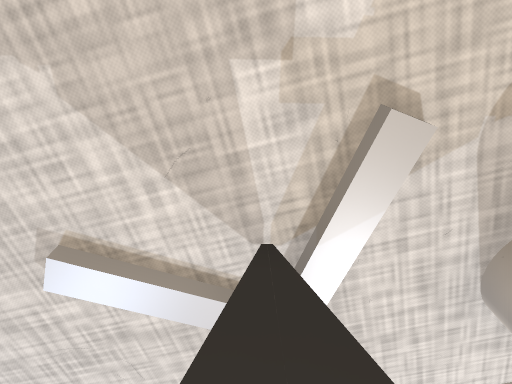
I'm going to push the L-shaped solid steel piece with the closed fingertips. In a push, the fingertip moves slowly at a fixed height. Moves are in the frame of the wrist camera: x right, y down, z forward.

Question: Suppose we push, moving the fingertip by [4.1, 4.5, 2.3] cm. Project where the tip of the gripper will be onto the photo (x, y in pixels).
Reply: [334, 321]

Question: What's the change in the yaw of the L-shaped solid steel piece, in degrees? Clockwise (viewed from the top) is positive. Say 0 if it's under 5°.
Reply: 11
